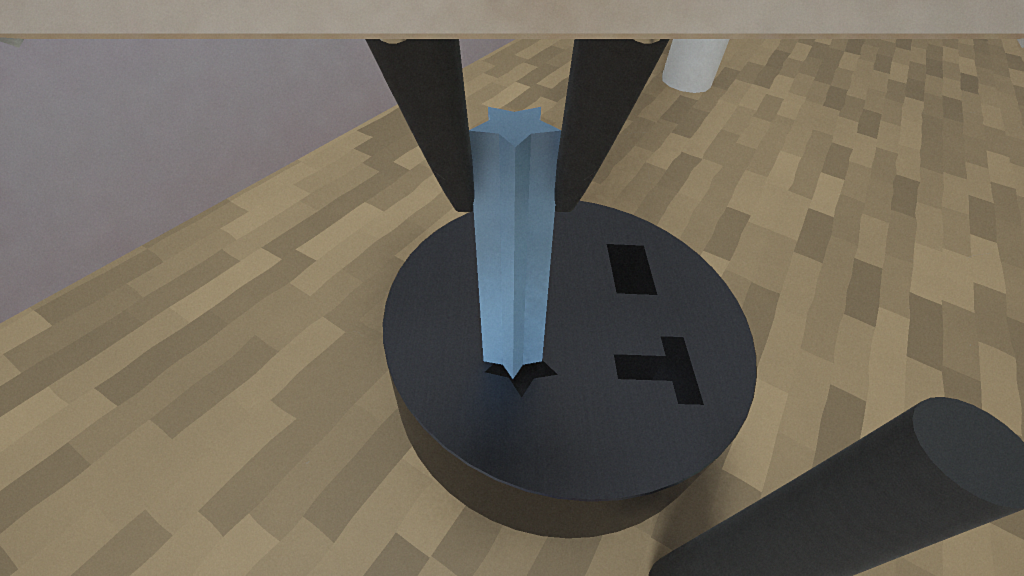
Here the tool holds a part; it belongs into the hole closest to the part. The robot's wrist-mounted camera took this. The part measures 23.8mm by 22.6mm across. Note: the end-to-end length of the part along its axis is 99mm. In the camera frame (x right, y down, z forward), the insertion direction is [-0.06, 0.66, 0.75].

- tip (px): [512, 353]
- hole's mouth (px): [521, 363]
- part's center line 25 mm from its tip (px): [513, 313]
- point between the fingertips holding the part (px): [514, 203]
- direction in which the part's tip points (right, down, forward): [0.00, 0.70, 0.71]
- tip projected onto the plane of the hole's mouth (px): [512, 355]
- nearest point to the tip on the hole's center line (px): [521, 361]
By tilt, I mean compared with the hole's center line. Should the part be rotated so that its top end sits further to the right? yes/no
yes
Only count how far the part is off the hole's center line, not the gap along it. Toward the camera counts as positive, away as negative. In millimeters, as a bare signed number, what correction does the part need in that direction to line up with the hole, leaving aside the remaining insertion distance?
3
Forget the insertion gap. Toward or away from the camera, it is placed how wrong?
Too far away from the camera
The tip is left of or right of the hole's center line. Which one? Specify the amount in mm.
left, 4 mm
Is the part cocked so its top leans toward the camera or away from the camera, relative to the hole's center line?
away
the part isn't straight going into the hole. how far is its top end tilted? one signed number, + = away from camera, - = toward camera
+3°
